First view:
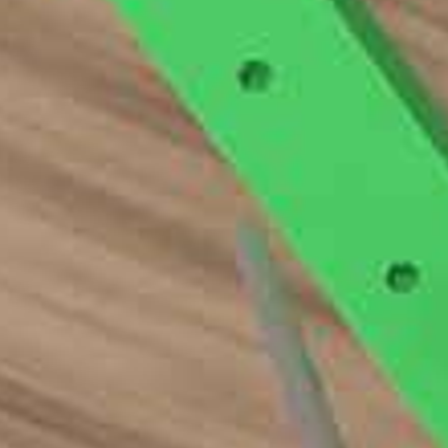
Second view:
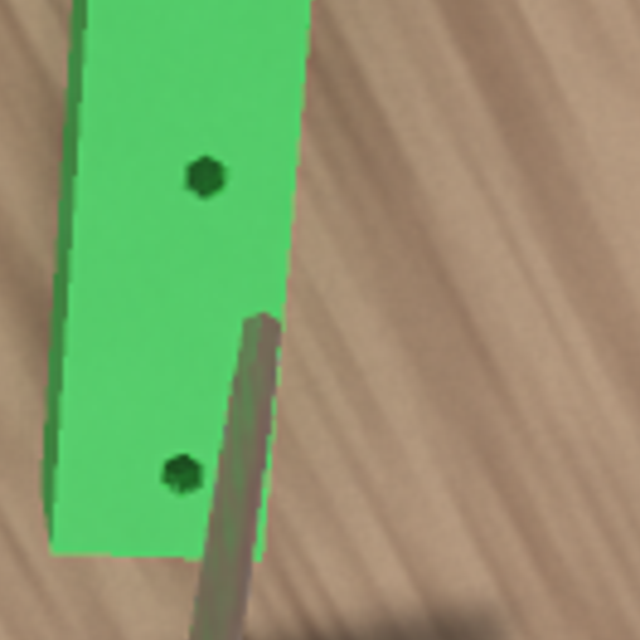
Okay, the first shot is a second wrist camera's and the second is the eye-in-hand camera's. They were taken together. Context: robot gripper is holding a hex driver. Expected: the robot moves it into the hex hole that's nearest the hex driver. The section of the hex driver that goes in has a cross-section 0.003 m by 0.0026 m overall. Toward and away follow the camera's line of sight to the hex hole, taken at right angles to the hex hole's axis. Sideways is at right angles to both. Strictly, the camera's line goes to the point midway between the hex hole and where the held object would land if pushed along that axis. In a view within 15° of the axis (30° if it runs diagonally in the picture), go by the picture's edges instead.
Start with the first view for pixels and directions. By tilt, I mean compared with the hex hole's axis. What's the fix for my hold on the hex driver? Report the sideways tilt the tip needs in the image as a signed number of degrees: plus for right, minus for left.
9°
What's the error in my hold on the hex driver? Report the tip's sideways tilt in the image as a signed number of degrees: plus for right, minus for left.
-9°
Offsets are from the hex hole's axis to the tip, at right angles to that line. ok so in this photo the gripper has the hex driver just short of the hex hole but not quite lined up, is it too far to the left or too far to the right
too far to the right
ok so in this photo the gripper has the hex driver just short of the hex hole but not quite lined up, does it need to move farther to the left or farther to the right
farther to the left
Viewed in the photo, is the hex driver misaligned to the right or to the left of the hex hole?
Right
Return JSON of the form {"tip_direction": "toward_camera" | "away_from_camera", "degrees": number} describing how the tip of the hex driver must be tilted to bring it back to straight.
{"tip_direction": "toward_camera", "degrees": 7}
